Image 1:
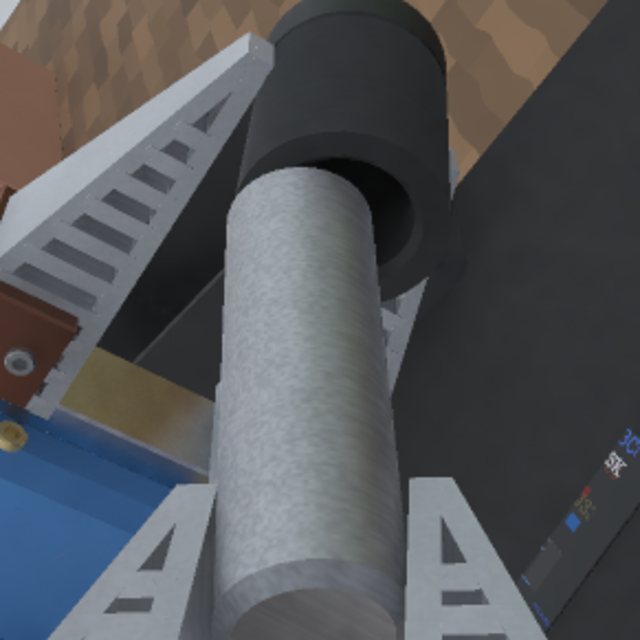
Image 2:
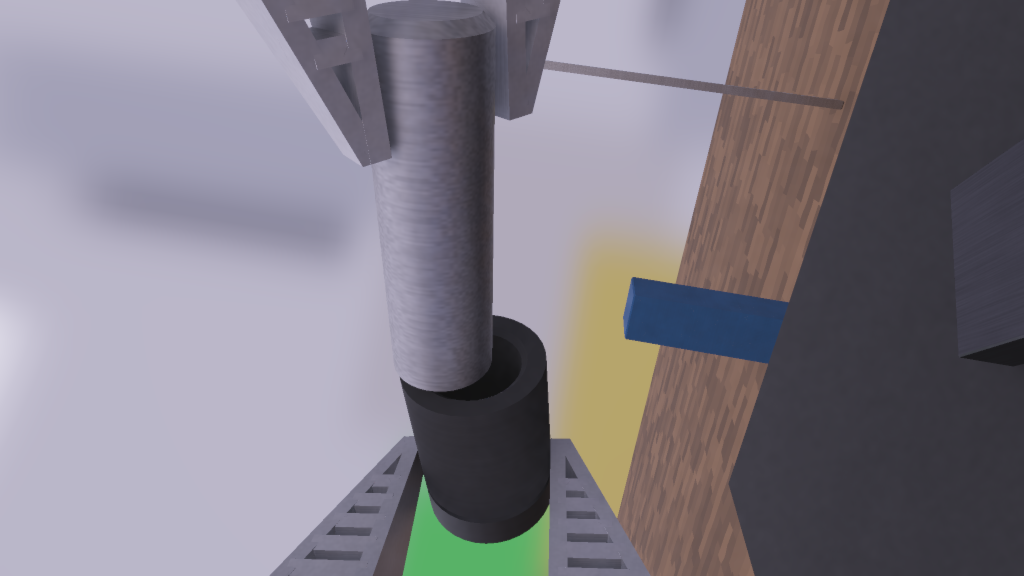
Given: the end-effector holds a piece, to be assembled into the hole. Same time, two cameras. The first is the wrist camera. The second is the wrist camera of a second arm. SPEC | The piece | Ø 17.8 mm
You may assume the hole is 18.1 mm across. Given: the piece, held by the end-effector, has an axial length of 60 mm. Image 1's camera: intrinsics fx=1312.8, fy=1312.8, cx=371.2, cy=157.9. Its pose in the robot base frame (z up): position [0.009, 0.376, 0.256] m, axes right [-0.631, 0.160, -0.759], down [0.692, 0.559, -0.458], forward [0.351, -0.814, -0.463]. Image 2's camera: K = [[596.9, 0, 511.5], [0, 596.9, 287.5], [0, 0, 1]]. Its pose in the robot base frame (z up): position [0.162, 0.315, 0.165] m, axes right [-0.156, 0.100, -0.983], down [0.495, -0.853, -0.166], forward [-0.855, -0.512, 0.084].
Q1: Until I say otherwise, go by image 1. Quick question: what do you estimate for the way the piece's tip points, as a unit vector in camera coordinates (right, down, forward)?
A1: [-0.07, -0.58, 0.81]

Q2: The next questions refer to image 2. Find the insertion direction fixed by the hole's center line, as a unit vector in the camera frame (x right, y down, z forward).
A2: [0.07, 0.81, 0.59]

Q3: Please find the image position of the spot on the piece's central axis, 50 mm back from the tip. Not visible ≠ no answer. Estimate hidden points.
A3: (429, 87)

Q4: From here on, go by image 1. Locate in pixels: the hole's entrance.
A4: (342, 223)

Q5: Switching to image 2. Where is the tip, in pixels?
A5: (443, 363)

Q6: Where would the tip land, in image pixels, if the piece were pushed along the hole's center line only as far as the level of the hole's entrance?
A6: (444, 367)

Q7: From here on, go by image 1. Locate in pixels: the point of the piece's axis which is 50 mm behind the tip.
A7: (310, 548)

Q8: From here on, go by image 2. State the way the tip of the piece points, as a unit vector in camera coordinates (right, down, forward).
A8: [-0.03, 0.82, 0.57]

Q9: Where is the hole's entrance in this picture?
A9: (472, 360)

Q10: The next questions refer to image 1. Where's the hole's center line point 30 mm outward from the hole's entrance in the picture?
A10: (328, 392)

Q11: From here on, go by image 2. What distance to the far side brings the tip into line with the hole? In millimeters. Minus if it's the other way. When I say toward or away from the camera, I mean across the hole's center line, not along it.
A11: +0.5

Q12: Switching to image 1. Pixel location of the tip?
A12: (299, 217)

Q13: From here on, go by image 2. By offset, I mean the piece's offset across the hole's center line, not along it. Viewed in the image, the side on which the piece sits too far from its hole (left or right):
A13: Left

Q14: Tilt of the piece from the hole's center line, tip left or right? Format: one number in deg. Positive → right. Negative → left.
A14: -6

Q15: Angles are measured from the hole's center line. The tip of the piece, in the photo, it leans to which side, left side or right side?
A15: left

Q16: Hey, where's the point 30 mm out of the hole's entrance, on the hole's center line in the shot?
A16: (452, 219)

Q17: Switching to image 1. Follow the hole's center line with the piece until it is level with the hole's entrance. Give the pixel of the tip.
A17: (299, 213)

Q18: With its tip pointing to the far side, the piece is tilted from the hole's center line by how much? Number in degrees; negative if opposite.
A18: -1

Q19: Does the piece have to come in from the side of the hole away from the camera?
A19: No

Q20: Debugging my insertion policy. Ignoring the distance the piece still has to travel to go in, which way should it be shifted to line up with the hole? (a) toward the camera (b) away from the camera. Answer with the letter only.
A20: b
